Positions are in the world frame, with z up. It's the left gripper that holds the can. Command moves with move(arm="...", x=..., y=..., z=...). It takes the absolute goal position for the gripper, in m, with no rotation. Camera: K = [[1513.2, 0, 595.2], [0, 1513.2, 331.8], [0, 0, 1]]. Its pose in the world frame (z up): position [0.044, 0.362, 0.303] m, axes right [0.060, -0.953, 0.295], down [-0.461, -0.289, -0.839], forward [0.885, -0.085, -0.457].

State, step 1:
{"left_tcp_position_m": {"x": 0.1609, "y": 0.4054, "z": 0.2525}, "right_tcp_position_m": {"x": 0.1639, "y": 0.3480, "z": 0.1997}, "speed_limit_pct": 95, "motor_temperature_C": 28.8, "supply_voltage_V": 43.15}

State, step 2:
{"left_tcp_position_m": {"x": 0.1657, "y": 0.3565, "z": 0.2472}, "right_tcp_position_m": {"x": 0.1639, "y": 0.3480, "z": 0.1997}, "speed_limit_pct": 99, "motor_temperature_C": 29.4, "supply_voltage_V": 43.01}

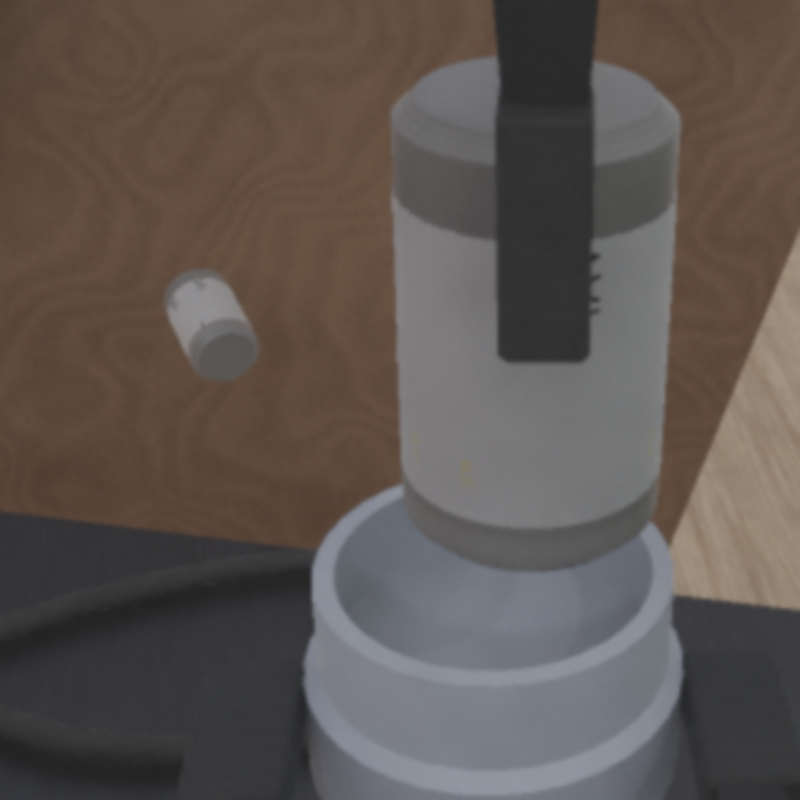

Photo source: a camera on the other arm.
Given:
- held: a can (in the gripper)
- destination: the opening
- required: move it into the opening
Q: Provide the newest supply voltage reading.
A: 43.01 V

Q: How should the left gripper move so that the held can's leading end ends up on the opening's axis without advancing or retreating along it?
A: move(arm="left", x=0.1656, y=0.3599, z=0.2462)
